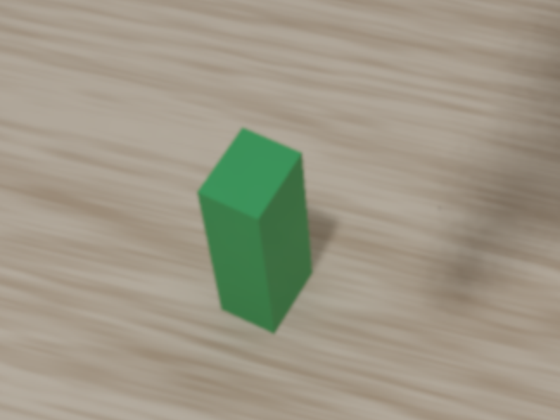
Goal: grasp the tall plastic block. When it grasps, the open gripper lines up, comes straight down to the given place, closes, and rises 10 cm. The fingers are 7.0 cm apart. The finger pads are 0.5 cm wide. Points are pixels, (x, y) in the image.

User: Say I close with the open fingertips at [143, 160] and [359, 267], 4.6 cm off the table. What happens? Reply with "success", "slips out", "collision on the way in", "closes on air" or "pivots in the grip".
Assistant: success
